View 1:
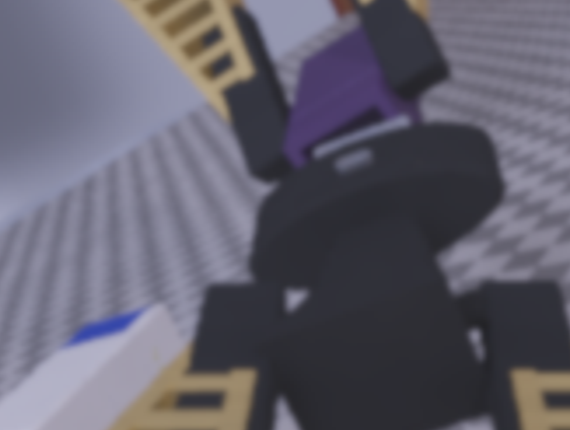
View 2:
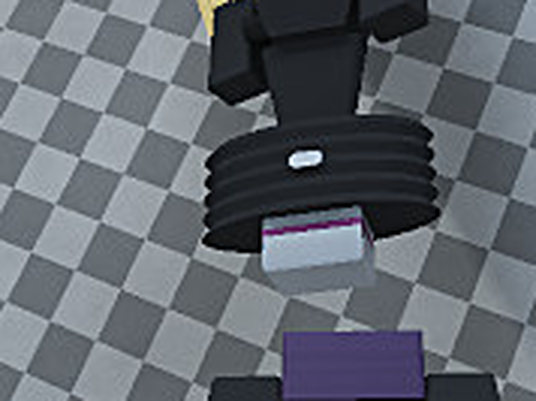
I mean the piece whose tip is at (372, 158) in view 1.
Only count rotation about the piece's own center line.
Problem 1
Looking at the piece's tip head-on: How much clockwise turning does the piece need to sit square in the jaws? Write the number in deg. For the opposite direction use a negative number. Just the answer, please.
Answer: -21
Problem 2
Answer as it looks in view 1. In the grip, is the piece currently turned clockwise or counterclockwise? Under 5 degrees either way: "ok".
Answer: Counterclockwise
